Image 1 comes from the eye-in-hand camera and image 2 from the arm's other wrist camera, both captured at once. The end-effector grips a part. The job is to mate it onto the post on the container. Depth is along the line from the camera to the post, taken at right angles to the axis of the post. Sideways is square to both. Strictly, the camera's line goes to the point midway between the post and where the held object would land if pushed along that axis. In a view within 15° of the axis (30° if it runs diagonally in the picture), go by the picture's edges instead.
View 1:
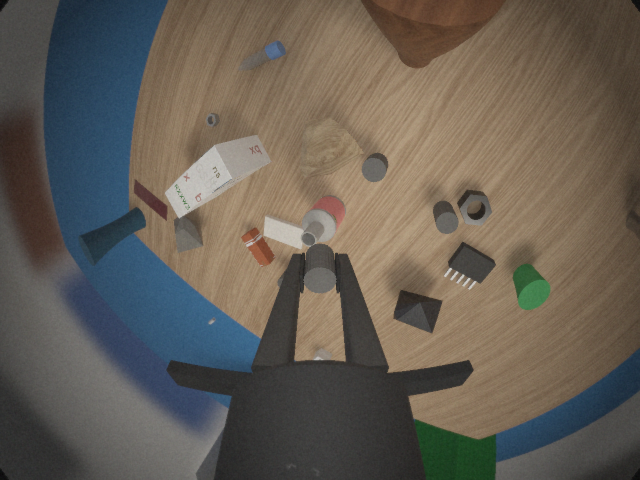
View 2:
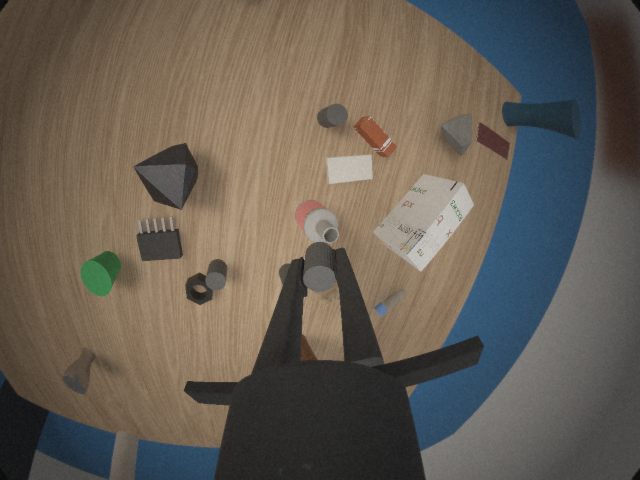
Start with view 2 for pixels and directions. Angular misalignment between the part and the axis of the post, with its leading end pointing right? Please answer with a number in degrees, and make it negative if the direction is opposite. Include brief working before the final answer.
Leading end at (319, 254)
20 mm back along its center line: (319, 272)
If it were straight, that would be at (330, 268)
The difference has a component of 9.8 px left
At about 1.67 px/mm, that's 9.8 / 1.67 = 5.9 mm
Its back end leans asin(5.9 / 20) = 17° that way, so its leading end points right
Answer: 17
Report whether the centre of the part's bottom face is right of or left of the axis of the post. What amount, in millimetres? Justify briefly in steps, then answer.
Leading end at (319, 254), post at (330, 235)
Gap along the axis ≈ 18.5 mm
Pushed straight on, it lands at (312, 243)
Its miss has a component of 19.0 px left
Scale that way ≈ 1.34 px/mm
Offset = 19.0 / 1.34 = 14.2 mm
Answer: 14.2 mm left
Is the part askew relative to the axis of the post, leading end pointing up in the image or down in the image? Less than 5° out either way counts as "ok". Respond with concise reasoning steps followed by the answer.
Leading end at (319, 254)
20 mm back along its center line: (319, 272)
If it were straight, that would be at (330, 268)
The difference has a component of 3.6 px down in the image
At about 1.52 px/mm, that's 3.6 / 1.52 = 2.4 mm
Its back end leans asin(2.4 / 20) = 7° that way, so its leading end points up in the image
Answer: Up
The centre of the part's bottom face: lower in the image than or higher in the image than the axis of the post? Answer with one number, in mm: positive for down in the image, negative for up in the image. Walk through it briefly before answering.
Leading end at (319, 254), post at (330, 235)
Gap along the axis ≈ 18.5 mm
Pushed straight on, it lands at (312, 243)
Its miss has a component of 6.3 px down in the image
Scale that way ≈ 1.3 px/mm
Offset = 6.3 / 1.3 = 4.8 mm
Answer: 4.8
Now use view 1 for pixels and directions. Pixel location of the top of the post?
(308, 239)
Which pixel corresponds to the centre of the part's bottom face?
(320, 255)
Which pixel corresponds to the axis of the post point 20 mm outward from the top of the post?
(297, 253)
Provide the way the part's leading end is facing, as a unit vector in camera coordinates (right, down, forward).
[0.00, -0.47, 0.88]
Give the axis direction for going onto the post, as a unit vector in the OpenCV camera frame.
[0.32, -0.47, 0.82]
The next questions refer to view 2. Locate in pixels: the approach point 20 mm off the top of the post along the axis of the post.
(341, 245)
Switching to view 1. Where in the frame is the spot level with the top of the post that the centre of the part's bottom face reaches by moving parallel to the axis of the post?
(328, 242)
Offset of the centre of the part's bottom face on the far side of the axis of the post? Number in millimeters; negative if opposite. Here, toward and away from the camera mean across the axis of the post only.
-7.9
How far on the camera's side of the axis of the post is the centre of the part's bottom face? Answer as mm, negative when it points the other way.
7.9
